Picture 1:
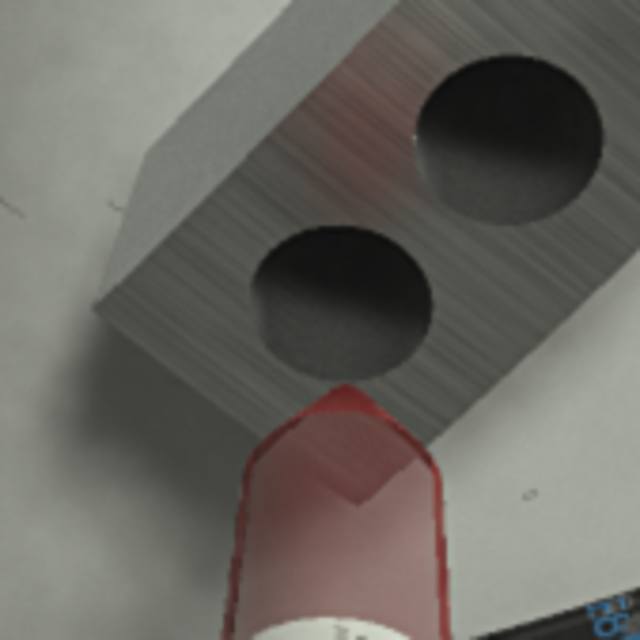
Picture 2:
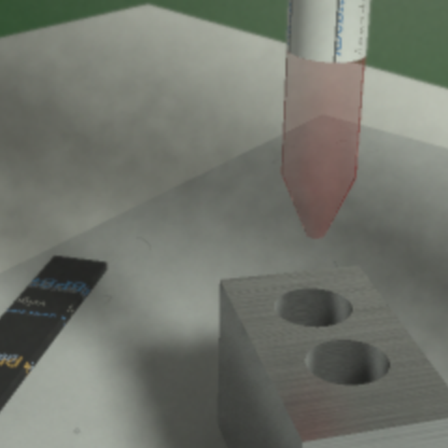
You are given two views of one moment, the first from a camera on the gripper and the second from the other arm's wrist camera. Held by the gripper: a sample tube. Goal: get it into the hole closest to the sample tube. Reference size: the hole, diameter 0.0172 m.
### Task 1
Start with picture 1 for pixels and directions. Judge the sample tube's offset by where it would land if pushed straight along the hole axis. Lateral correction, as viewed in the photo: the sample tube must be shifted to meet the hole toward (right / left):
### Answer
Left
